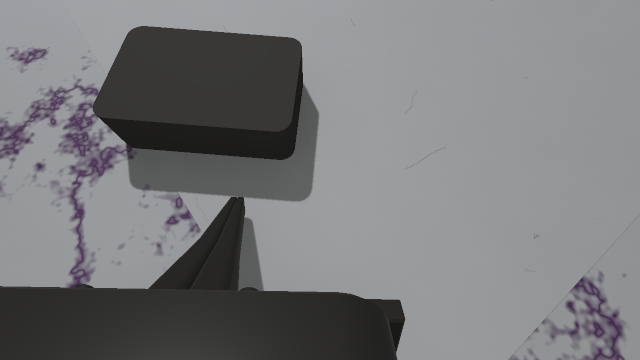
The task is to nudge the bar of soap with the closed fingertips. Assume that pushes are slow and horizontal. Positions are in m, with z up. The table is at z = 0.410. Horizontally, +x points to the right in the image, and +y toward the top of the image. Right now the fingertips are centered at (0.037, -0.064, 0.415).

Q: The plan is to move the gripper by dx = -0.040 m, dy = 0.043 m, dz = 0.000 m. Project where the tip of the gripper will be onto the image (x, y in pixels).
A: (161, 112)

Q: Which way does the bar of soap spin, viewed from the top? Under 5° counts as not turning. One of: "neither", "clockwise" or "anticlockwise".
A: clockwise

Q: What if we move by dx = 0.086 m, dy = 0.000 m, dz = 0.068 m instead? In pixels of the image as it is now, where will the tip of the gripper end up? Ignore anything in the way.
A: (596, 90)
